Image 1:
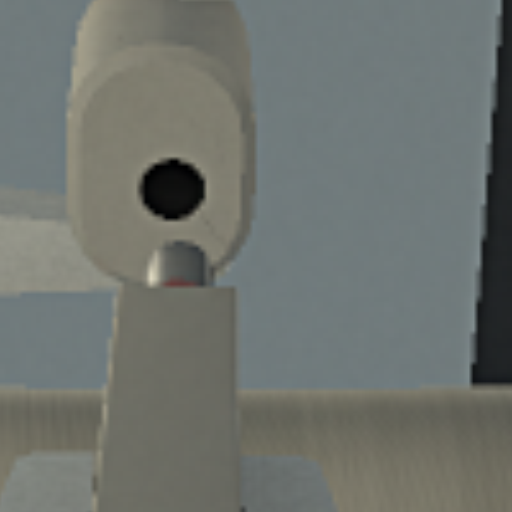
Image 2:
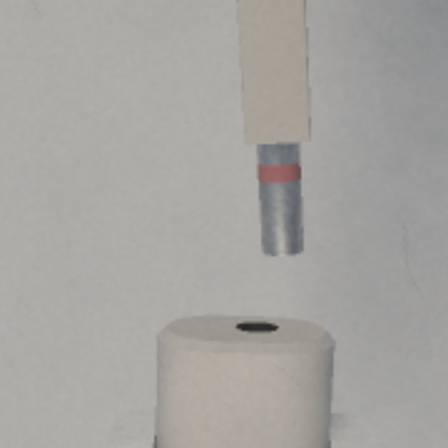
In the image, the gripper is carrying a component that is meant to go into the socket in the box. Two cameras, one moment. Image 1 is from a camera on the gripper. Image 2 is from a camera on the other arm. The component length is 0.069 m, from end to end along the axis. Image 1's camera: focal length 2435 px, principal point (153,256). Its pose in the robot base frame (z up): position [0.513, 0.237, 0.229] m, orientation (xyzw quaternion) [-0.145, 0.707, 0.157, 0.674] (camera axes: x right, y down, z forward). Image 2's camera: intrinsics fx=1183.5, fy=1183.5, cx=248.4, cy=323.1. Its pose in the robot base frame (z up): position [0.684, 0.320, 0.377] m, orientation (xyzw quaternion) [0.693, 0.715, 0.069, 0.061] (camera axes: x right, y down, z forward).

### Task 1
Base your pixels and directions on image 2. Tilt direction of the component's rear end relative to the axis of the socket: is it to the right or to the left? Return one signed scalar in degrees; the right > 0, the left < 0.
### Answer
-5
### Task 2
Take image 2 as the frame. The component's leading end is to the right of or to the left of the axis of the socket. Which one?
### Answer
right
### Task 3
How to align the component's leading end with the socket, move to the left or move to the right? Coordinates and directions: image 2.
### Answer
left
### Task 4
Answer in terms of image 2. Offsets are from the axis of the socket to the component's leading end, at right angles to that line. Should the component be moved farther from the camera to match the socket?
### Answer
No
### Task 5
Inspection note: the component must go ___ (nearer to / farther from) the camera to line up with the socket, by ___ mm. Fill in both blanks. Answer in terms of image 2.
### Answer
Nearer to, 0.8 mm
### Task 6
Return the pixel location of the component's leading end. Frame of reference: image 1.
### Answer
(179,271)
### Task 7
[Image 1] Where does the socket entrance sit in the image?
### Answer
(172,189)
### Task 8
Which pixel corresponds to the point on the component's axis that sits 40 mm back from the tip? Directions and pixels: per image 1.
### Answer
(170,463)
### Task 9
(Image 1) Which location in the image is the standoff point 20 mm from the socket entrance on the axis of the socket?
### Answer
(171,284)
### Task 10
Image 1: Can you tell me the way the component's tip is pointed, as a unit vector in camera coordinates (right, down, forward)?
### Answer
[0.03, -0.34, 0.94]
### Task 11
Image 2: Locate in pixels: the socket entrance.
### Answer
(257,327)
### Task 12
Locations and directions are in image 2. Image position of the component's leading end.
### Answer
(283,251)
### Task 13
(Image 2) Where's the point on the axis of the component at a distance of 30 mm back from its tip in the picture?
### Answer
(271,23)
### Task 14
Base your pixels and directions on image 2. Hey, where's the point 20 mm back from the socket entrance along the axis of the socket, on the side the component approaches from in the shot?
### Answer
(262,181)
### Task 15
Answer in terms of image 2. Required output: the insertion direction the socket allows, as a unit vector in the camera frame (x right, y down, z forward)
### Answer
[-0.03, 0.97, 0.24]
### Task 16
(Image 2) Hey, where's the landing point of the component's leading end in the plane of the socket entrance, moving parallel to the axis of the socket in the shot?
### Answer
(280,326)
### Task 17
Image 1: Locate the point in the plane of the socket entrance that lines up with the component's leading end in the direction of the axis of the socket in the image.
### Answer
(179,222)
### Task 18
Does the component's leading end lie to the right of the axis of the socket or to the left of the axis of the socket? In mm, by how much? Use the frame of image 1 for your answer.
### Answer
right, 0.7 mm
